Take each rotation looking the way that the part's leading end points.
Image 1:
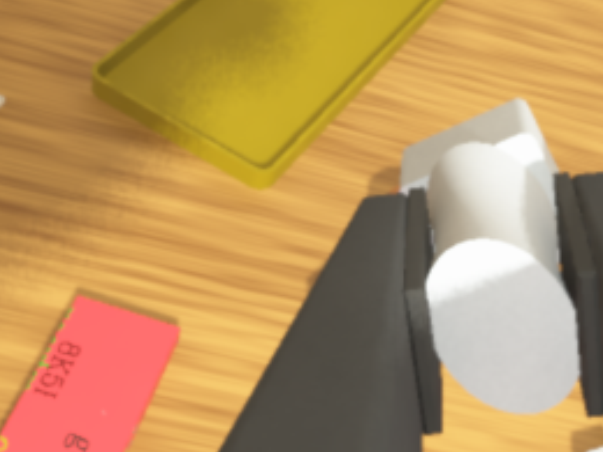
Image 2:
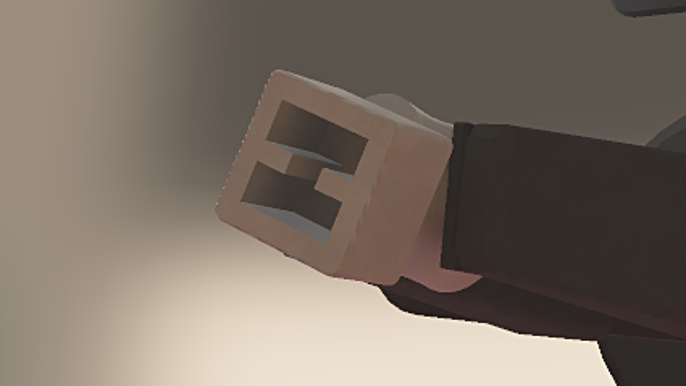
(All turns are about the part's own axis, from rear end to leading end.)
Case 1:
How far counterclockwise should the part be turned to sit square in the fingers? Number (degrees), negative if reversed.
-19.3
